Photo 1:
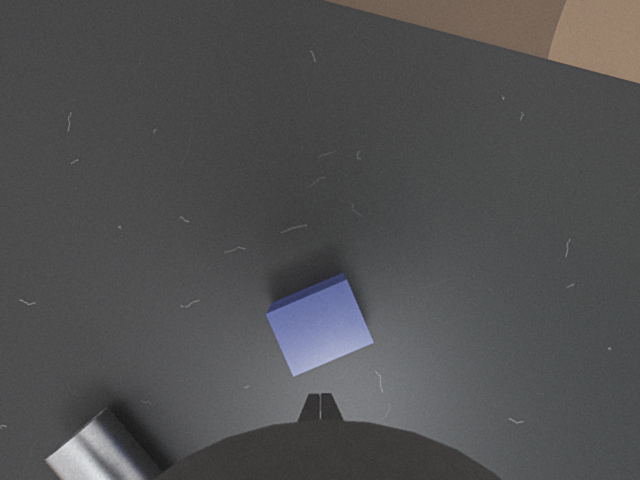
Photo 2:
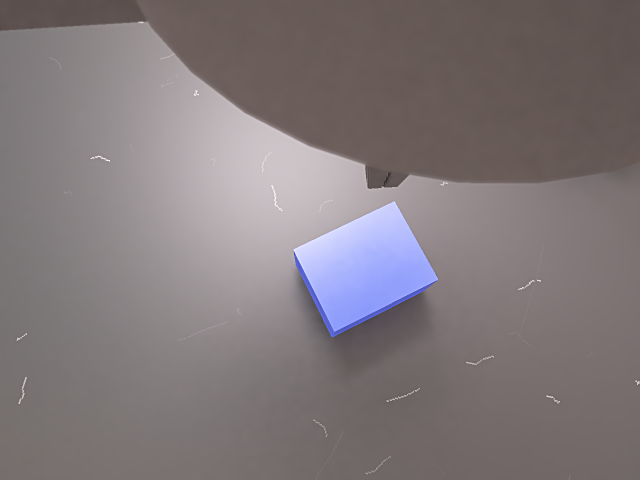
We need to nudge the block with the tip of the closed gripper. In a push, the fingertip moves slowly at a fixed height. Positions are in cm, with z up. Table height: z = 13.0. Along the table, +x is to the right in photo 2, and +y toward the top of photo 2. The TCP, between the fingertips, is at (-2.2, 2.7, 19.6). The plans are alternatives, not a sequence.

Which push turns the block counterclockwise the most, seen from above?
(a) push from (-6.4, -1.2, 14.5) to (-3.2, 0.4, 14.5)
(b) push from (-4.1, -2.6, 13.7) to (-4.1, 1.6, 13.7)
(a)

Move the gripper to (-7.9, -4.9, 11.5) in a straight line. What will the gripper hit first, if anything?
The table

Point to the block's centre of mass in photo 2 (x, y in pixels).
(362, 271)

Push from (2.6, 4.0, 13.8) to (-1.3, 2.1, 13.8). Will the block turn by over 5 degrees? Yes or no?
No

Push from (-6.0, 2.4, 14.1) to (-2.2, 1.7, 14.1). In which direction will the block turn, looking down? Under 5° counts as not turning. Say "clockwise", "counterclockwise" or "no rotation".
no rotation

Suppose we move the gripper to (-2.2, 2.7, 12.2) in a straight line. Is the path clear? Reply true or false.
false
